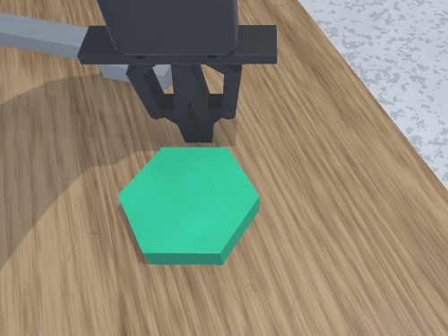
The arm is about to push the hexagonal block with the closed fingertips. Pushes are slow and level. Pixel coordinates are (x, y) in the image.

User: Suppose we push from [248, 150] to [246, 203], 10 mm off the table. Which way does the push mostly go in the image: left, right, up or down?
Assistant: down

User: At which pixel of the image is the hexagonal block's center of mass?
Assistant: [190, 202]

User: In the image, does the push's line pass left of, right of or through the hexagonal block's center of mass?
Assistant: Right of it

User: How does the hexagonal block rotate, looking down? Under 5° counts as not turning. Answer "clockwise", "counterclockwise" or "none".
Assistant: clockwise
